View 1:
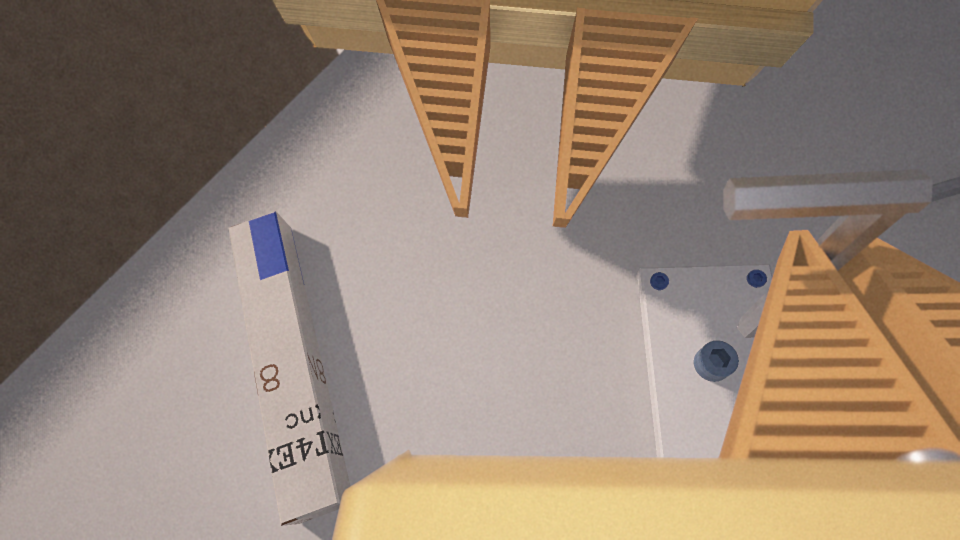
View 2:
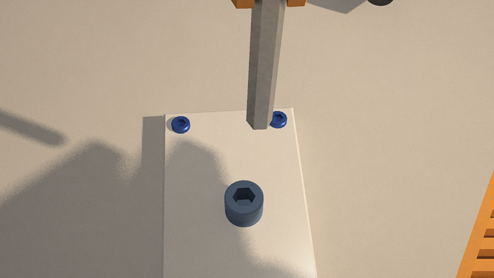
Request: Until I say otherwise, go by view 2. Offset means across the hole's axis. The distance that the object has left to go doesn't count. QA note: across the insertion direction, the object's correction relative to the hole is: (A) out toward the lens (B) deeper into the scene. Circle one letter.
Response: A
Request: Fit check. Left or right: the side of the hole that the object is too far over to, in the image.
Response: Right
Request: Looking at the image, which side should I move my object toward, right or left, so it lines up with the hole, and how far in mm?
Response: Left, 3.3 mm
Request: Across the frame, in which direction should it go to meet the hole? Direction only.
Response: left
